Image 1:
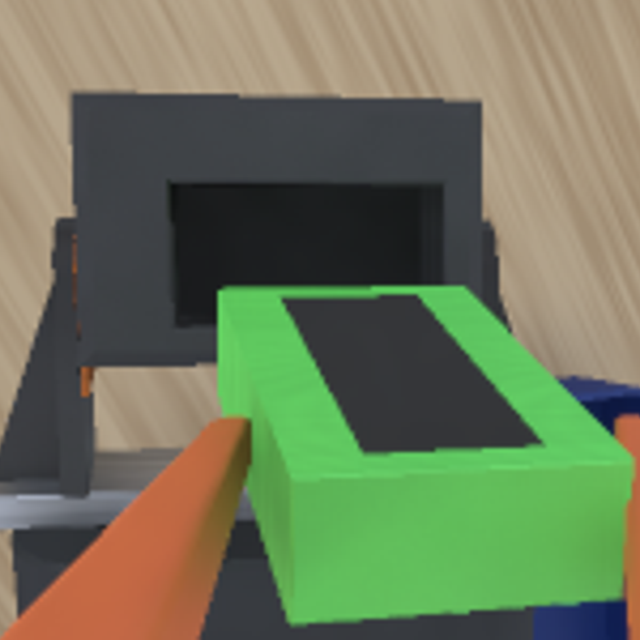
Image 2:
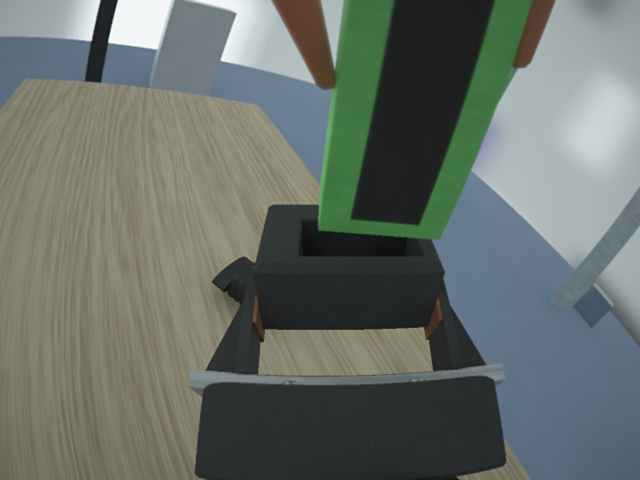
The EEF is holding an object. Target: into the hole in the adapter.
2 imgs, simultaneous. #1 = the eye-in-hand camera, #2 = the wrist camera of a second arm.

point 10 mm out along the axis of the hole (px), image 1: (314, 258)

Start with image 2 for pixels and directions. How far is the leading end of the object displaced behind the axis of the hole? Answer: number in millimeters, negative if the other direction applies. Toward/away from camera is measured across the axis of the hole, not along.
-10.3

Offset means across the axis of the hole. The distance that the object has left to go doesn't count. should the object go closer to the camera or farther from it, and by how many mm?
farther from the camera, 10.3 mm
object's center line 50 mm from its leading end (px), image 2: (424, 39)

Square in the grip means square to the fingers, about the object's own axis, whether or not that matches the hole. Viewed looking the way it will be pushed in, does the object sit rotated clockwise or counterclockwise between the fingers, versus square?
clockwise
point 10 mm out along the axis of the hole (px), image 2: (361, 209)
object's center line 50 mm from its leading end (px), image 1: (421, 469)

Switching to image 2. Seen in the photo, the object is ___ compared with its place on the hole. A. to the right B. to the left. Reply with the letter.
A

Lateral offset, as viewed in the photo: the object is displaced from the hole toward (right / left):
Right
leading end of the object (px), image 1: (341, 340)
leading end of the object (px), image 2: (378, 216)
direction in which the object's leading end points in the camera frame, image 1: [-0.29, -0.33, 0.90]
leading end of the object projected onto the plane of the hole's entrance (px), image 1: (334, 331)
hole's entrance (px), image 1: (310, 255)

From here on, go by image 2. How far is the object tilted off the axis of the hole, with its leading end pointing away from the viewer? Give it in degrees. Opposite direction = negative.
10

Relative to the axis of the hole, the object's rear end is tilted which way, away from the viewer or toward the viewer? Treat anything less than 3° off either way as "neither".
toward
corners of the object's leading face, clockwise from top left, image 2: (319, 193), (428, 204), (439, 240), (318, 231)
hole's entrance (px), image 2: (359, 235)

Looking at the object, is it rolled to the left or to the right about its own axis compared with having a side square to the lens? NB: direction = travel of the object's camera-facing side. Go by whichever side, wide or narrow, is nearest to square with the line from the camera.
right
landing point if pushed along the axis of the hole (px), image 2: (373, 256)

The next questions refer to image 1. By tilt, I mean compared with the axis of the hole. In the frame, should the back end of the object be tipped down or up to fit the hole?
up

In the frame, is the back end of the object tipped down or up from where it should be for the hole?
down
